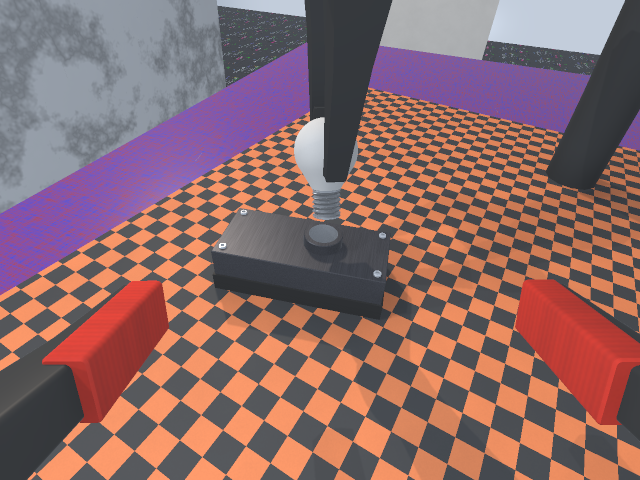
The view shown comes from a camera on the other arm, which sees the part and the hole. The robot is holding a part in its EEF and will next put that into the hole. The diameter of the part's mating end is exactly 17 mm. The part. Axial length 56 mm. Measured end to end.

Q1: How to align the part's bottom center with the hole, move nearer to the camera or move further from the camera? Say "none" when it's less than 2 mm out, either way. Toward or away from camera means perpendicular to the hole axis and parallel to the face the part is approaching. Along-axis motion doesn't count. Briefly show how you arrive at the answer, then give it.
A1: Bottom at (326, 216), hole at (323, 233)
Gap along the axis ≈ 16.8 mm
Pushed straight in, it lands at (325, 237)
Its miss has a component of 4.4 px nearer to the camera
Scale that way ≈ 1.01 px/mm
Offset = 4.4 / 1.01 = 4.4 mm
Answer: Further
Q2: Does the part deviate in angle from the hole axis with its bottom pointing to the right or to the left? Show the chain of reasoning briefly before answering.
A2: Bottom at (326, 216)
10 mm back along its center line: (326, 199)
If it were straight, that would be at (327, 202)
The difference has a component of 1.3 px to the left
At about 1.72 px/mm, that's 1.3 / 1.72 = 0.8 mm
Its back end leans asin(0.8 / 10) = 5° that way, so its bottom points to the right
Answer: Right
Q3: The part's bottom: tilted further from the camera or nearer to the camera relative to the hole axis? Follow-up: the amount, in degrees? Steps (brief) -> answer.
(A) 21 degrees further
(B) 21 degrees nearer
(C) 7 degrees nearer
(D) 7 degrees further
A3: If it were straight, the part would be seen about 54° from end-on
It's seen about 75° from end-on
Its back end leans 75 - 54 = 21° further from the camera, so its bottom points nearer to the camera
Answer: B
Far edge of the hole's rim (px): (324, 224)
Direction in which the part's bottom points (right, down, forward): [0.01, 0.95, 0.33]
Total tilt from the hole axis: 21 degrees
